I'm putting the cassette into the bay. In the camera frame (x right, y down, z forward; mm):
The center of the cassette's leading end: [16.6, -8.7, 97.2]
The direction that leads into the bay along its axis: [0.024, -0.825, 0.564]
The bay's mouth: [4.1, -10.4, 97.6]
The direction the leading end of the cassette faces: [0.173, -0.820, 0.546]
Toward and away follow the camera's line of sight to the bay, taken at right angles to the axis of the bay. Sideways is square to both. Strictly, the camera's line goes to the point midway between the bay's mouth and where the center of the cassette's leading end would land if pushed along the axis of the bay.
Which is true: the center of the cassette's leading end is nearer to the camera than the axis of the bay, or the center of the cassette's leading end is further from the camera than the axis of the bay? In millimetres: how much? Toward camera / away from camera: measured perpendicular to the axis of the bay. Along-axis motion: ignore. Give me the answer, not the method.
further, 2.1 mm
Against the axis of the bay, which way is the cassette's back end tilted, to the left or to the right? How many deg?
left, 8.6°
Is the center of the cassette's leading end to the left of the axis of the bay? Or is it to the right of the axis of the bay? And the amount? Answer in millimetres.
right, 12.4 mm
